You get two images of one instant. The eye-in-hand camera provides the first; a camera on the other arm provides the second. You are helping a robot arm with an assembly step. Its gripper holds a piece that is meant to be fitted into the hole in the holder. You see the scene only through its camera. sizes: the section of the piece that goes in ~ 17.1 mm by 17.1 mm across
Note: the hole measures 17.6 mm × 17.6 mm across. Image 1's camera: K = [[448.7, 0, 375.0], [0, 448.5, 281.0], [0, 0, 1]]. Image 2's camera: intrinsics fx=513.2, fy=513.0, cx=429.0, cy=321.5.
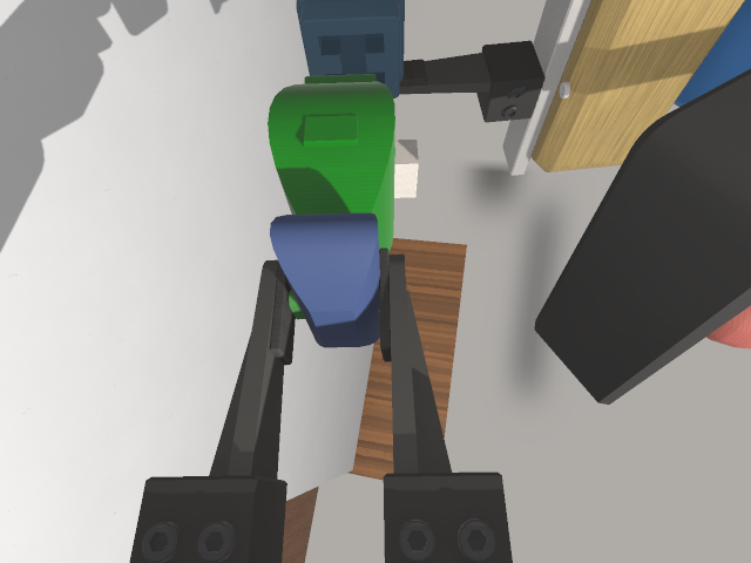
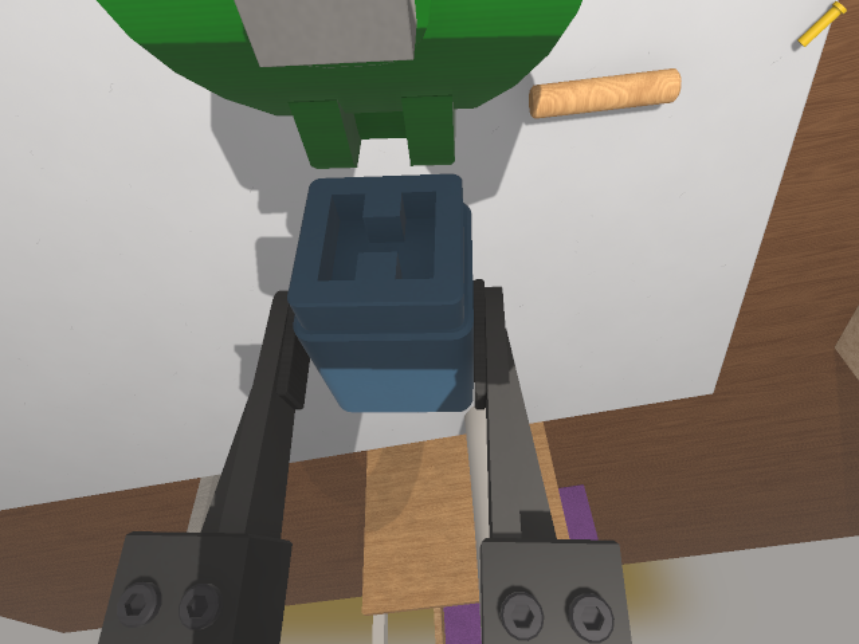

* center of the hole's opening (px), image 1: [353, 63]
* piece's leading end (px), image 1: [343, 101]
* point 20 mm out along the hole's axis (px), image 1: [352, 115]
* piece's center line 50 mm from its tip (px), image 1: [339, 275]
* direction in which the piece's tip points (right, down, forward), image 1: [-0.01, -0.90, 0.44]
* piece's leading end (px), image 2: [388, 121]
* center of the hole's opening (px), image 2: [379, 234]
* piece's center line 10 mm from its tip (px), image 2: [375, 45]
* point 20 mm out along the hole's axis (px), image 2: [354, 129]
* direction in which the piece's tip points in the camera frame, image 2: [0.08, 0.50, 0.86]
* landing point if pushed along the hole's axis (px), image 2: [405, 224]
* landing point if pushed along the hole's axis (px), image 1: [345, 51]
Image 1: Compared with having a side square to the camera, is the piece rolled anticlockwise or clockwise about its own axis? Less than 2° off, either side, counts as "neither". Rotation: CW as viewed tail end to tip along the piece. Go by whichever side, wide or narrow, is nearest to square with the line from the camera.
anticlockwise
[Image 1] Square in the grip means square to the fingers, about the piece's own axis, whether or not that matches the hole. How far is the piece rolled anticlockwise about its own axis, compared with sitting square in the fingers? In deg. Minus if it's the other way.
-3
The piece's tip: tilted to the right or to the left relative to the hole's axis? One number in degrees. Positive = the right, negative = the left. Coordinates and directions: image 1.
0
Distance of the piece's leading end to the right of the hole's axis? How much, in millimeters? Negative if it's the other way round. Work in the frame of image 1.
-2.4
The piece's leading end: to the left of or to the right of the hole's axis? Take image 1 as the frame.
left
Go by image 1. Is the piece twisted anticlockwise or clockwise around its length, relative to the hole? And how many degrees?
clockwise, 1°
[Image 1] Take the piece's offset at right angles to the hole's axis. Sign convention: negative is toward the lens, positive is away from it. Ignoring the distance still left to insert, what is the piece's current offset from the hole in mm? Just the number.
-3.9
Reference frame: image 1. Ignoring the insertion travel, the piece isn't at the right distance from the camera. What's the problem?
It's too close to the camera.
